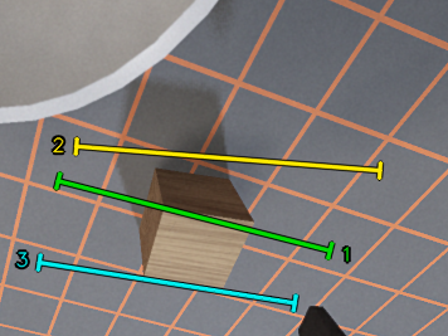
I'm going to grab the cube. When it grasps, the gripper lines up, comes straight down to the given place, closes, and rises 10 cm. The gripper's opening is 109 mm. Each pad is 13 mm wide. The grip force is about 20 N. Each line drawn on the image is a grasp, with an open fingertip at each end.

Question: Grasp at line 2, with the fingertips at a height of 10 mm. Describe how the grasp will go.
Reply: The fingers miss it, and close on air.
